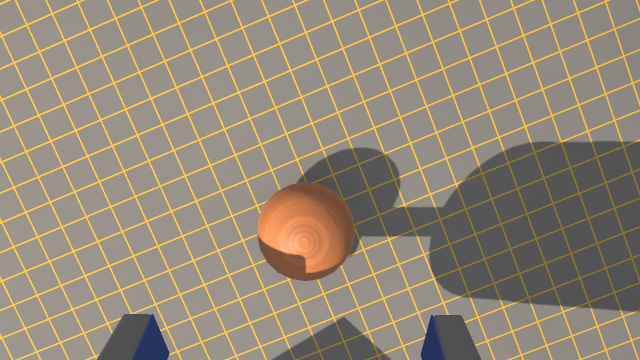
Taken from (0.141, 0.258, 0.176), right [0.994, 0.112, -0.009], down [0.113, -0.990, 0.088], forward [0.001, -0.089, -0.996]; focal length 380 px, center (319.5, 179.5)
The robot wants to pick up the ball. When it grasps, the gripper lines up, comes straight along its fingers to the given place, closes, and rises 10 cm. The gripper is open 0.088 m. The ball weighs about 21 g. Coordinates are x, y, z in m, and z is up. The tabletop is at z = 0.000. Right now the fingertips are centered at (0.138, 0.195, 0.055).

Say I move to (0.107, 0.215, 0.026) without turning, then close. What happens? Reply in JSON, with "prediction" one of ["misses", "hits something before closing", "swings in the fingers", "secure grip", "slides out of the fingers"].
{"prediction": "hits something before closing"}
